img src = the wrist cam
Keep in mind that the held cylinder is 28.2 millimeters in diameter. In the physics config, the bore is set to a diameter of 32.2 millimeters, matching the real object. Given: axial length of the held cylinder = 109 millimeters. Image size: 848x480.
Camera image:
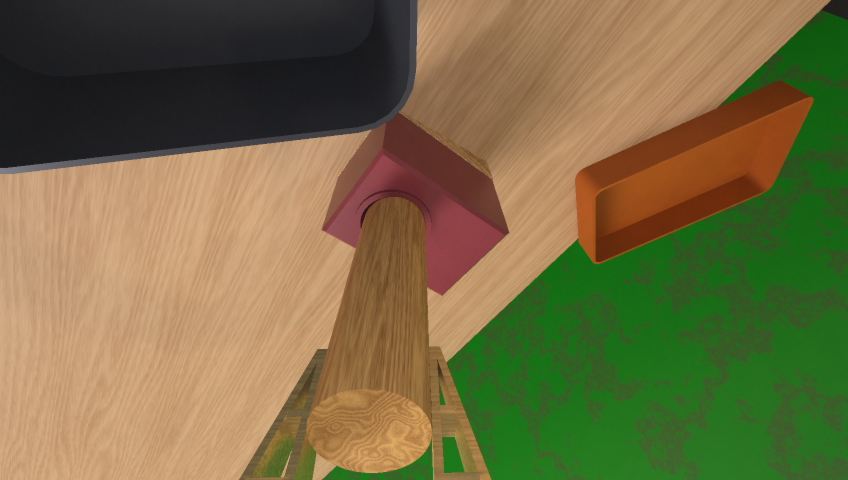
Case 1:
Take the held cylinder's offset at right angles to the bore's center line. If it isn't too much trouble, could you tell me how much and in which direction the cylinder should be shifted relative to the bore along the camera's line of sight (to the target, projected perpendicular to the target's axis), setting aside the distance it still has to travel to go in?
7 mm away from the camera
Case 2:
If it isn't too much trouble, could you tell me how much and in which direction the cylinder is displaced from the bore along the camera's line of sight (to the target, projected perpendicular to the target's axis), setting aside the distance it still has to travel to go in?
7 mm toward the camera
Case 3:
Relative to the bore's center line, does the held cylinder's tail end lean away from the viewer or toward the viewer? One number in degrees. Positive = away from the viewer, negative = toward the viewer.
-9
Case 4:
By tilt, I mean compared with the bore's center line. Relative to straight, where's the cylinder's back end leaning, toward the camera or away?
It's leaning toward the camera.
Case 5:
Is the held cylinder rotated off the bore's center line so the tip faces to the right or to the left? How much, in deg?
1° right
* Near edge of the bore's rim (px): (395, 197)
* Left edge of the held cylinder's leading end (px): (363, 222)
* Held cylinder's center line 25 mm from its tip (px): (391, 251)
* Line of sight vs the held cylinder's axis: 26°
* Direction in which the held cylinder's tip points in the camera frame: [-0.01, -0.46, 0.89]
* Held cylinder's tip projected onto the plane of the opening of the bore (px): (395, 212)
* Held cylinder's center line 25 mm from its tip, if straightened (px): (392, 259)
